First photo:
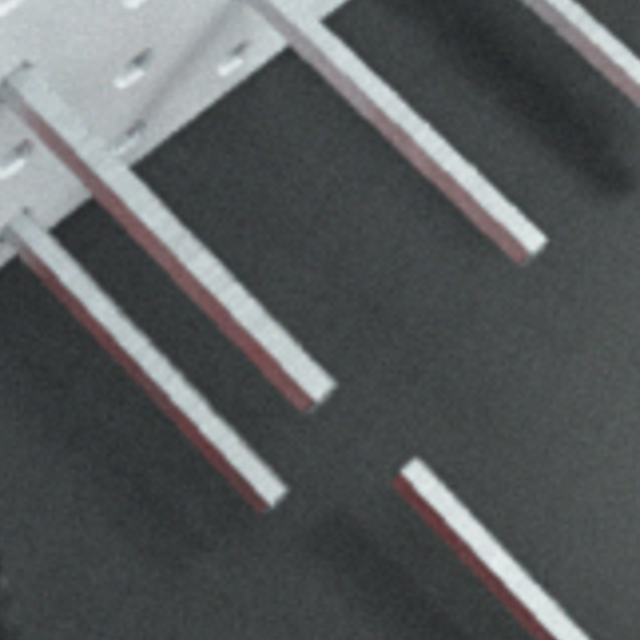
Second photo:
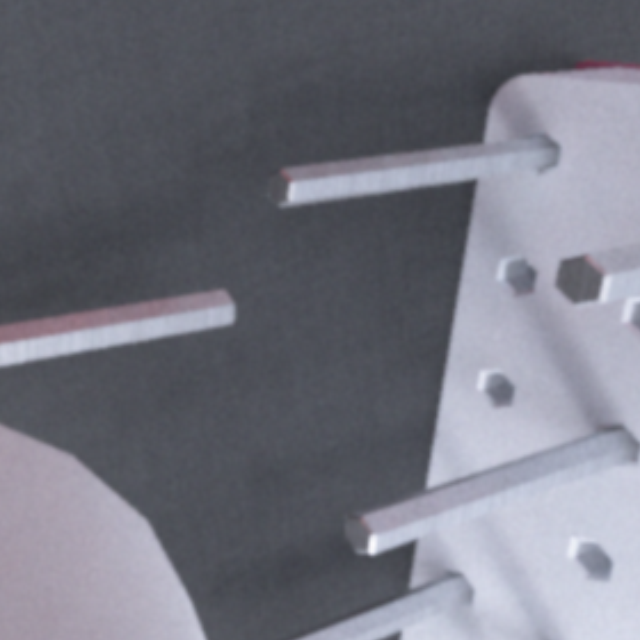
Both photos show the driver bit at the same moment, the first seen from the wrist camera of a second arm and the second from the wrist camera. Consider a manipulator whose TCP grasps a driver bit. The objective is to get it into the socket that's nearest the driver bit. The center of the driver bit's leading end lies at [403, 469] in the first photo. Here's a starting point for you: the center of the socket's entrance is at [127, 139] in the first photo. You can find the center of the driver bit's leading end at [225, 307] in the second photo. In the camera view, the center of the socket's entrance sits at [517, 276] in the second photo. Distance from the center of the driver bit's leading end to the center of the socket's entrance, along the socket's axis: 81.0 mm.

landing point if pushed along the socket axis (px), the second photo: [521, 249]
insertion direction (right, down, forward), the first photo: [-0.65, -0.71, 0.27]
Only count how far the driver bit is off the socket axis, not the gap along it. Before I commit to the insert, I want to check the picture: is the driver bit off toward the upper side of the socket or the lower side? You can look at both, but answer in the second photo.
It's off toward the upper side in the picture.
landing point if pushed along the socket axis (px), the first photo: [102, 158]
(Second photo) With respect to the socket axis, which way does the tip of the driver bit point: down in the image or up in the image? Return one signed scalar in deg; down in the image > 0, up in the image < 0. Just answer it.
1
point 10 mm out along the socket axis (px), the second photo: [485, 282]
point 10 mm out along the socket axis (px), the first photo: [162, 175]
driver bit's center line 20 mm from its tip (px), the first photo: [482, 553]
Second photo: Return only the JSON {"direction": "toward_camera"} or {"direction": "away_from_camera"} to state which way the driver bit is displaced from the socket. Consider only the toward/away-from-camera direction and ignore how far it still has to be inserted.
{"direction": "toward_camera"}
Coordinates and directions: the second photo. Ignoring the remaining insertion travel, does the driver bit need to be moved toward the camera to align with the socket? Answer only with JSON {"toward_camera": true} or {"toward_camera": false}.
{"toward_camera": false}
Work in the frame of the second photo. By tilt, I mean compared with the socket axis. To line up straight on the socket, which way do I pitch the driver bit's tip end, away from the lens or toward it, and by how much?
Away from the lens, 2°
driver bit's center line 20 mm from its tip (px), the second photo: [130, 323]
